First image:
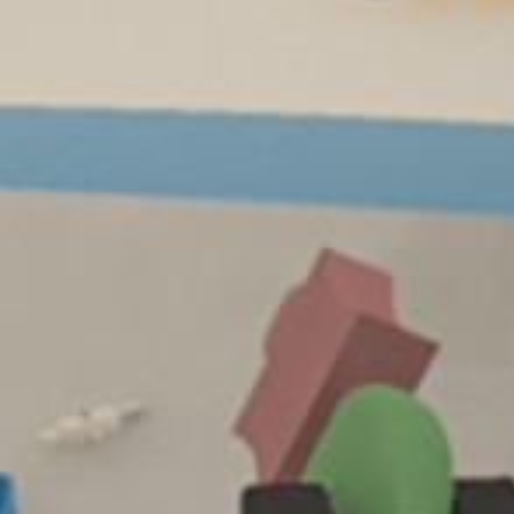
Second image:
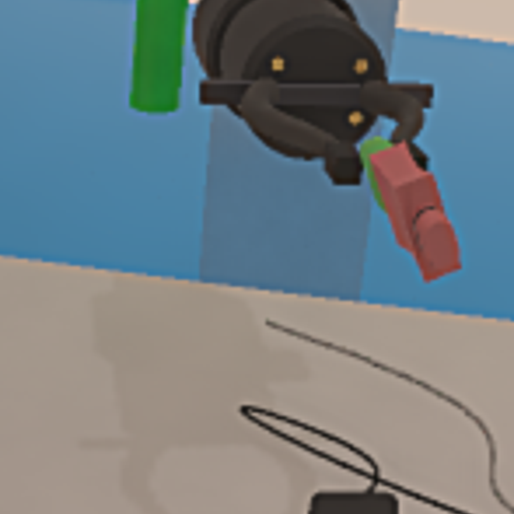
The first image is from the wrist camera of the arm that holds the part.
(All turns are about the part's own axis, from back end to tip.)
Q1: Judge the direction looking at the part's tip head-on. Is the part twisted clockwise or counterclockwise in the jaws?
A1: counterclockwise

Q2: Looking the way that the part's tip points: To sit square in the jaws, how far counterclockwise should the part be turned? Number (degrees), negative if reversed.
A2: 22.8

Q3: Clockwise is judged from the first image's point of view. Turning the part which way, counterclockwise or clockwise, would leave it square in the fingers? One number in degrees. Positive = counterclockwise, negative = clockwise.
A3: 22.8

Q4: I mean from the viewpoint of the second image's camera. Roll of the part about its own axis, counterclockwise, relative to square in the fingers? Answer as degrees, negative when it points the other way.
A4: 22.8
